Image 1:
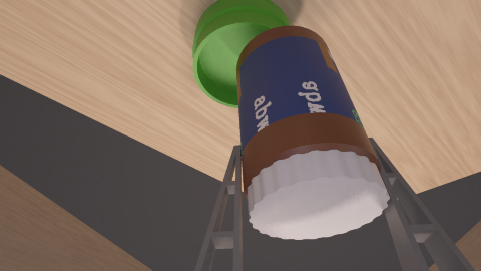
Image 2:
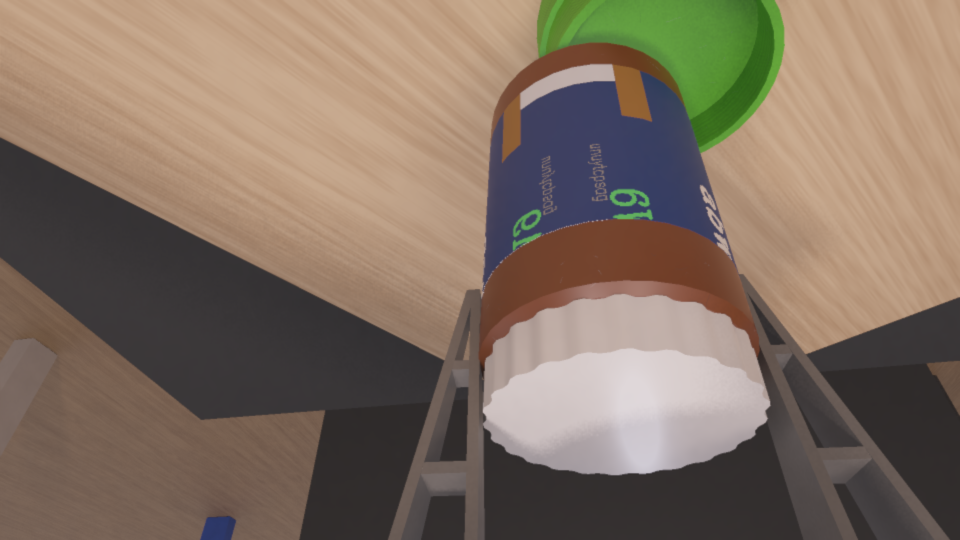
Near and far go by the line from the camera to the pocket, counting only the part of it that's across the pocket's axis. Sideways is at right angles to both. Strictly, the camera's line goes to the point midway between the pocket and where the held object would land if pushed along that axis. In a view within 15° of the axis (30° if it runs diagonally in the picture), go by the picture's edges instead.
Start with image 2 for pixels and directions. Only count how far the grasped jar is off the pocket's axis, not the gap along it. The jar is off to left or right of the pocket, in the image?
Left
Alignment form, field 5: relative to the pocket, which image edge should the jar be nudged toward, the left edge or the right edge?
Right edge
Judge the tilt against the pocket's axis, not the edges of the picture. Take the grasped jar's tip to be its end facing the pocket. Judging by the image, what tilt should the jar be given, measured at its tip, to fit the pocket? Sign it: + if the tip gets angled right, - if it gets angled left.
-2.0°
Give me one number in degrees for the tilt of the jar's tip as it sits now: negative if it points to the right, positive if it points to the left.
-2.0°
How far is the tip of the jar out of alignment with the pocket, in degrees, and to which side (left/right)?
2.0 degrees, right
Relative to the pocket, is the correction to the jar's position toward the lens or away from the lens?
Toward the lens
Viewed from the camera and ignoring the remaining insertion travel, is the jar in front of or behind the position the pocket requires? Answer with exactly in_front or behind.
behind
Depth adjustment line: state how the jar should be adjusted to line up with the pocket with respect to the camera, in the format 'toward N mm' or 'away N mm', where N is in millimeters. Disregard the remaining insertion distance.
toward 0.7 mm
